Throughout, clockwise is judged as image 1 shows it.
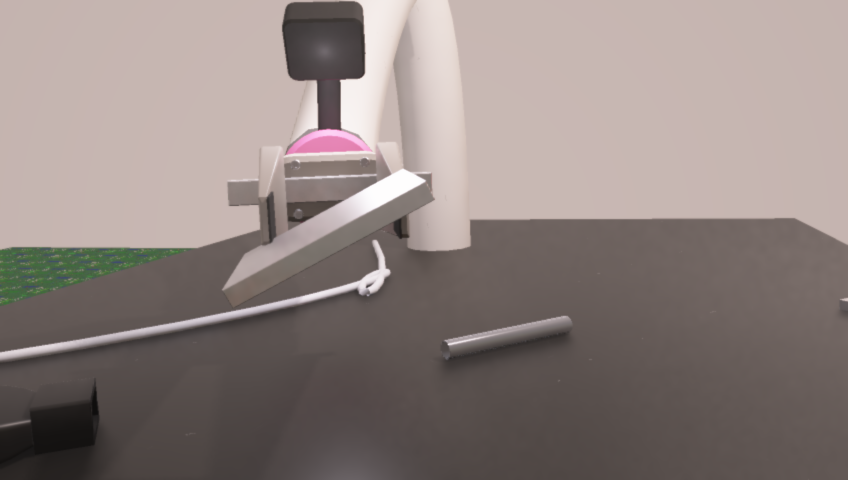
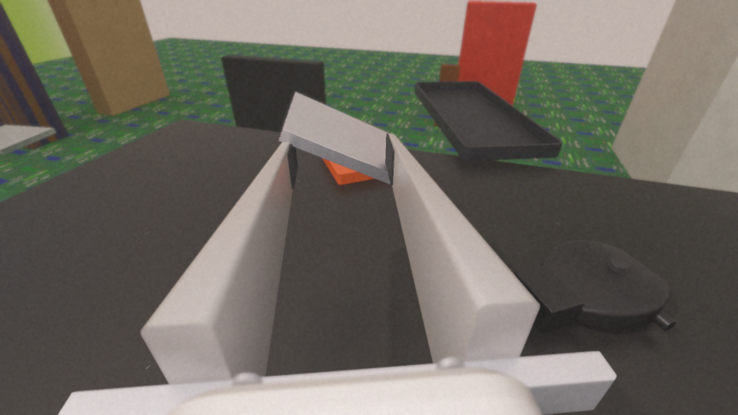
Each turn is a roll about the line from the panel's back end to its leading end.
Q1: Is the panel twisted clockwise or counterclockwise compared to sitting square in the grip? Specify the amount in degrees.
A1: Counterclockwise, 26°
